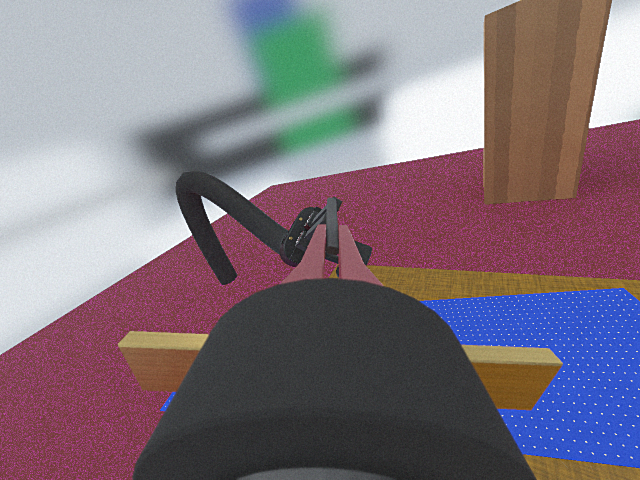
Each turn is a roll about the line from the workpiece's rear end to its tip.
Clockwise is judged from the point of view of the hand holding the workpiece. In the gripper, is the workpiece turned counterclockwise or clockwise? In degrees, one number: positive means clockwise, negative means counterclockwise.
+13
